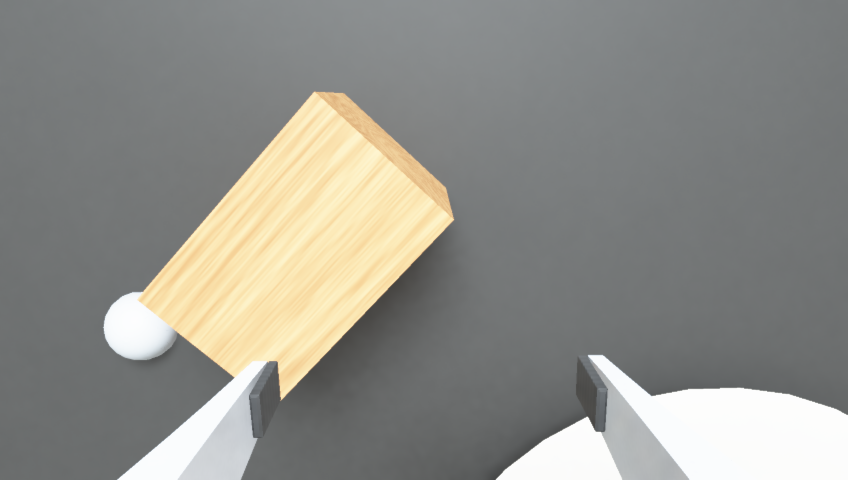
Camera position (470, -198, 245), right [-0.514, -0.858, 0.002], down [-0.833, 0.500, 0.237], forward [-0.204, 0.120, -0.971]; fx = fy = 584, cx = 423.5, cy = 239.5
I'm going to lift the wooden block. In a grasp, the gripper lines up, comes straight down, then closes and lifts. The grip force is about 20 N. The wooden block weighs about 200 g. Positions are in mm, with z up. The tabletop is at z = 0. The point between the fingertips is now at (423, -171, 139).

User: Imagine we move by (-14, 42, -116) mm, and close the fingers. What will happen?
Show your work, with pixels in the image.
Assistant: Open fingertips: (282, 321) and (428, 318)
Their height above the table: 23 mm
Way in: a finger hits the wooden block at (246, 359).
Answer: A finger hits the wooden block on the way in.
